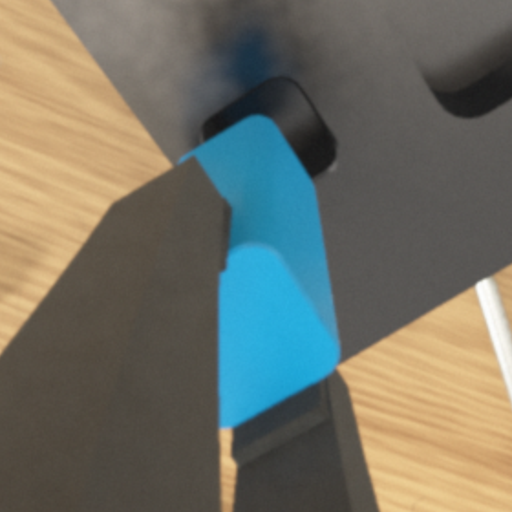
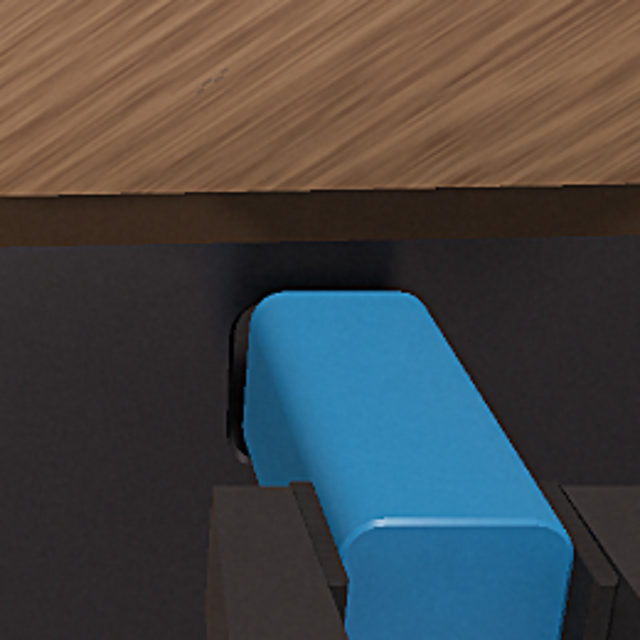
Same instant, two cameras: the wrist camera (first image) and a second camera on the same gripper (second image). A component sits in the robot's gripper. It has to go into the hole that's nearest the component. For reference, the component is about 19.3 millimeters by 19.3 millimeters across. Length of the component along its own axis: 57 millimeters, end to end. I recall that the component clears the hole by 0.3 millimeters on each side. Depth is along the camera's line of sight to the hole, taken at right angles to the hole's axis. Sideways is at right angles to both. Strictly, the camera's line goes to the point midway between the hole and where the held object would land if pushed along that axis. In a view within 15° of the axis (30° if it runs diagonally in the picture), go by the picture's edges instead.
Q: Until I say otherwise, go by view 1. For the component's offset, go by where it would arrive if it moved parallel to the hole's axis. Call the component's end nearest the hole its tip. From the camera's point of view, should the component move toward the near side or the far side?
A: Toward the near side.

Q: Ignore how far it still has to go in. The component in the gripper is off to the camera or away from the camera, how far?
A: Away from the camera, 2.9 mm.

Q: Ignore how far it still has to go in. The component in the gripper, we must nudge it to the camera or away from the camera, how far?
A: To the camera, 2.9 mm.

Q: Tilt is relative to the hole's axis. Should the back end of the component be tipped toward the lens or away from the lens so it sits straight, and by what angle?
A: Away from the lens, 2°

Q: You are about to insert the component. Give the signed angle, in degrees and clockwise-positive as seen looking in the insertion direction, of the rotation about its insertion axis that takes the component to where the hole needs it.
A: -2°

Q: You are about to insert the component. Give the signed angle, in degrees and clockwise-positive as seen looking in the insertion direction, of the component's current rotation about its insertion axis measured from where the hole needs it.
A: +2°

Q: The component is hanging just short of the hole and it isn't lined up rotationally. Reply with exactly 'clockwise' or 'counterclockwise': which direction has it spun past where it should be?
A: clockwise

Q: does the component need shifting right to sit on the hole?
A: yes

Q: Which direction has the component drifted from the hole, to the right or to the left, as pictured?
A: It has drifted to the left.

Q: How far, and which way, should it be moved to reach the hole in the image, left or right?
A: 4.6 mm right
